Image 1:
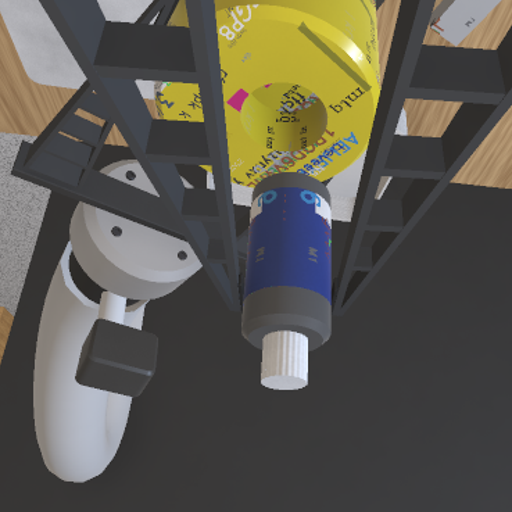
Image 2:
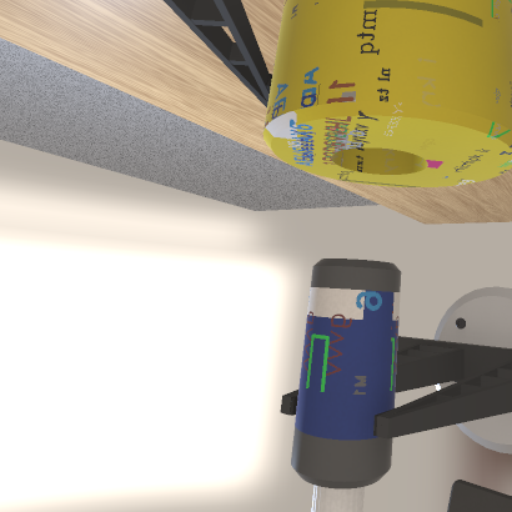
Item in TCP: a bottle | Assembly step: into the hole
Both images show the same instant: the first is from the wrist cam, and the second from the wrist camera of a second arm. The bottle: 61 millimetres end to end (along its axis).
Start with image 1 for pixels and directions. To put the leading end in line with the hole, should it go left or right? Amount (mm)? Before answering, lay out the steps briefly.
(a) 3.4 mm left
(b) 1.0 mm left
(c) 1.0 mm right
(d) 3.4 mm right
Leading end at [291, 194], hole at [284, 119]
Gap along the axis ≈ 28.6 mm
Pushed straight in, it lands at [294, 125]
Its miss has a component of 10.3 px right
Scale that way ≈ 3.04 px/mm
Offset = 10.3 / 3.04 = 3.4 mm
So: a
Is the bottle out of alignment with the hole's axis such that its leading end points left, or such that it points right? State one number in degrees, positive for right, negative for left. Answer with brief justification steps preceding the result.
Leading end at [291, 194]
50 mm back along its center line: [285, 344]
If it were straight, that would be at [285, 344]
The difference has a component of 0.0 px right
At about 3.76 px/mm, that's 0.0 / 3.76 = 0.0 mm
Its rear end leans asin(0.0 / 50) = 0° that way
So: 0
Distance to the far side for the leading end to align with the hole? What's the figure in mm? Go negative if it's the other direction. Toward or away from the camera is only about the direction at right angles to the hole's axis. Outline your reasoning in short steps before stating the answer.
Image 1: leading end at [291, 194], hole at [284, 119]
Image 2: leading end at [357, 261], hole at [379, 162]
Let g be the gap along the axis, d the offset away from image 1's camera, and s the offset to the right in image 1
s ≈ 3.4 mm
In image 1 it looks 21.1 mm out along the axis: 0.68 g + 0.73 d - 0.01 s = 21.1
In image 2 it looks 27.6 mm out along the axis: 0.96 g - 0.23 d + 0.15 s = 27.6
Solving: g = 28.7 mm, d = 2.2 mm
So: -2.2
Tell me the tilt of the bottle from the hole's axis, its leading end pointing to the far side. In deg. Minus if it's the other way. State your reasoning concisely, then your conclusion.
Leading end at [291, 194]
50 mm back along its center line: [285, 344]
If it were straight, that would be at [285, 344]
The difference has a component of 0.0 px to the near side
At about 1.45 px/mm, that's 0.0 / 1.45 = 0.0 mm
Its rear end leans asin(0.0 / 50) = 0° that way
So: 0
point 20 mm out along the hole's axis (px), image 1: [281, 167]
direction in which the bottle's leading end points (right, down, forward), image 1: [0.02, -0.91, 0.42]
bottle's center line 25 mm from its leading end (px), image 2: [349, 362]
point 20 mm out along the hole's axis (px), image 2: [374, 231]
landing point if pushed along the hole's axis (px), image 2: [366, 161]
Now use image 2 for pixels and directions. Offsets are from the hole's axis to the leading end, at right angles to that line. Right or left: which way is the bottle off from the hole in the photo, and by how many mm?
Left, 4.0 mm
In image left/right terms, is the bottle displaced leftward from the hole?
Yes
